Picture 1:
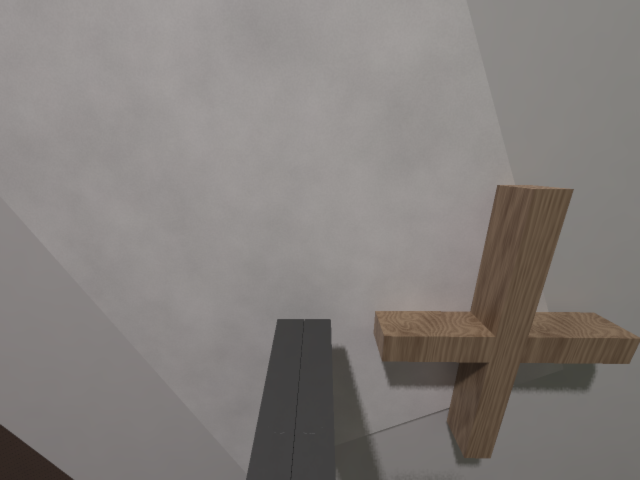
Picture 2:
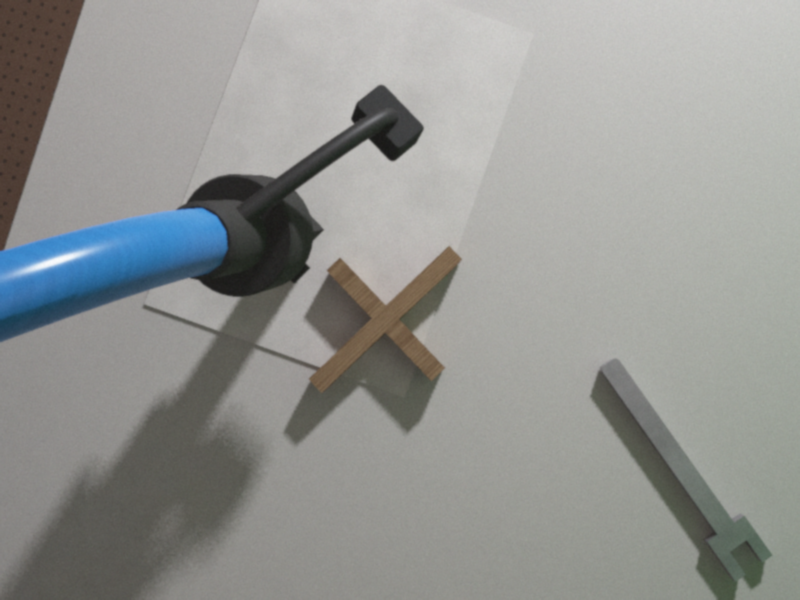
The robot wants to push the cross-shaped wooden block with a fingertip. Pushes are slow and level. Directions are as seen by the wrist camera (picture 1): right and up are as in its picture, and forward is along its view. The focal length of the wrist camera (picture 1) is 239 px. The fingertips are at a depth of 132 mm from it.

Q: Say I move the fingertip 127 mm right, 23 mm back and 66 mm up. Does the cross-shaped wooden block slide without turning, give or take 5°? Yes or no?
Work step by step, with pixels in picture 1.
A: The push goes from (305, 330) to (579, 204).
In picture 1, it goes mostly right.
The center of mass is at (493, 335). Projected to the push's height, it's at (497, 339).
The push's line passes above the center of mass.
Pushing right, above the center of mass, turns it clockwise.
Answer: No
